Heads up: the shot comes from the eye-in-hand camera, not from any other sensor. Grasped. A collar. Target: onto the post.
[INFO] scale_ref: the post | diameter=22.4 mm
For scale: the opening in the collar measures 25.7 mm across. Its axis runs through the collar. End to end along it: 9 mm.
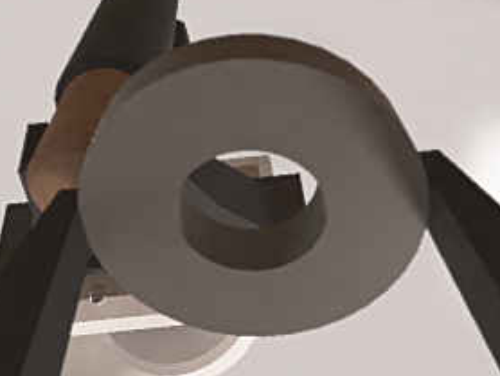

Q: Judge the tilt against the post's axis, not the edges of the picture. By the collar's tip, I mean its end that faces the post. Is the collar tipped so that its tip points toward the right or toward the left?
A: Its tip points toward the right.

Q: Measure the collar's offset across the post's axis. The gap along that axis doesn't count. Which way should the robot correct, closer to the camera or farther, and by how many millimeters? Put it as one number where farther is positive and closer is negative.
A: +9.1 mm

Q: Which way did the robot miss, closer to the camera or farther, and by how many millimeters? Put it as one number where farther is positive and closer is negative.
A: -9.1 mm

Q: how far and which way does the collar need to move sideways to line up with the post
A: 31.3 mm left

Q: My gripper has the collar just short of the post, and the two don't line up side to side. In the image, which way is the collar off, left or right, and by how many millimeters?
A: Right, 31.3 mm

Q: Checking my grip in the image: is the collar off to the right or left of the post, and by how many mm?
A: Right, 31.3 mm
